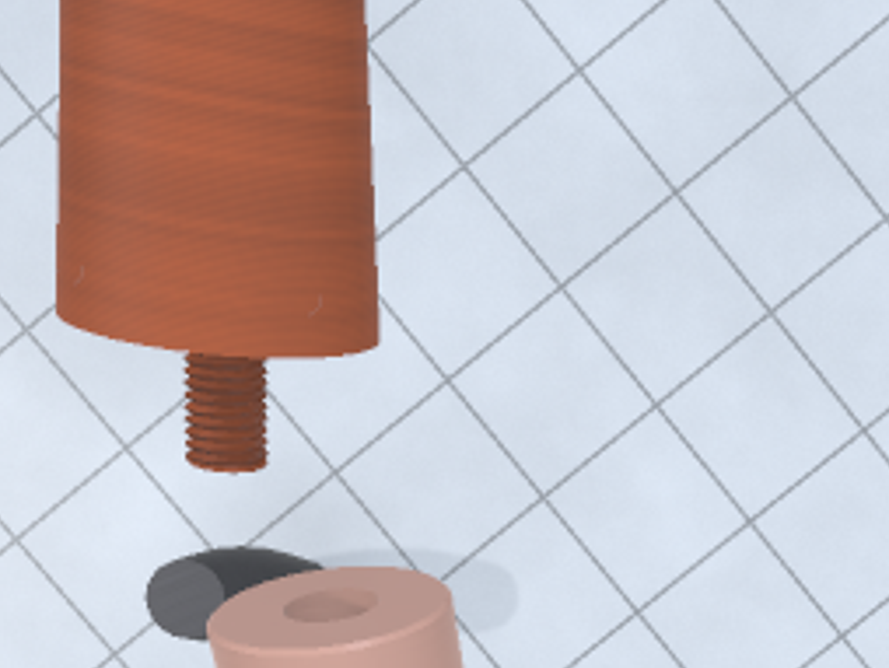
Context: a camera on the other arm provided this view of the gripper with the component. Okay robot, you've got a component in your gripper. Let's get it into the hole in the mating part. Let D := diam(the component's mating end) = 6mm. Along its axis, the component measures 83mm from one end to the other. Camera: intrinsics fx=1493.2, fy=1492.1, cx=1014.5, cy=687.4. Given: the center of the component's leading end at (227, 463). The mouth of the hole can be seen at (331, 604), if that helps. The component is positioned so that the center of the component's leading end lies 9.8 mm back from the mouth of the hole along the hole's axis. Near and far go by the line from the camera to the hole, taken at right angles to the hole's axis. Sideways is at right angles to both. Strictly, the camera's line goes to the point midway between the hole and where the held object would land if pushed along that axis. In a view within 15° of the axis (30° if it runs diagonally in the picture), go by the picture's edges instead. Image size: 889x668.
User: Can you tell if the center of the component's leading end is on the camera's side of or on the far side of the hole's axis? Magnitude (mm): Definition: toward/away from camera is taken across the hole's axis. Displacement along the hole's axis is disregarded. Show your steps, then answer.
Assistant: Tip at (227, 463), hole at (331, 604)
Gap along the axis ≈ 9.8 mm
Pushed straight in, it lands at (252, 577)
Its miss has a component of 39.0 px away from the camera
Scale that way ≈ 4.27 px/mm
Offset = 39.0 / 4.27 = 9.1 mm
So: far side, 9.1 mm

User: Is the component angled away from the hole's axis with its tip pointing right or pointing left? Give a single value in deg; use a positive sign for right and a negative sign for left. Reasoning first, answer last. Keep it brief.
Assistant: Tip at (227, 463)
30 mm back along its center line: (221, 63)
If it were straight, that would be at (137, 57)
The difference has a component of 82.5 px right
At about 15.57 px/mm, that's 82.5 / 15.57 = 5.3 mm
Its tail end leans asin(5.3 / 30) = 10° that way, so its tip points left
So: -10

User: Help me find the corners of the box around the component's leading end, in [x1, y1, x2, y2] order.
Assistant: [186, 453, 267, 473]

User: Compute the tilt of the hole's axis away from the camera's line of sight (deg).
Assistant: 69°

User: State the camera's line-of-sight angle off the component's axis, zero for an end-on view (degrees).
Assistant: 74°

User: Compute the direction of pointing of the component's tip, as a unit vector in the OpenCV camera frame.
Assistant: [-0.17, 0.92, 0.36]
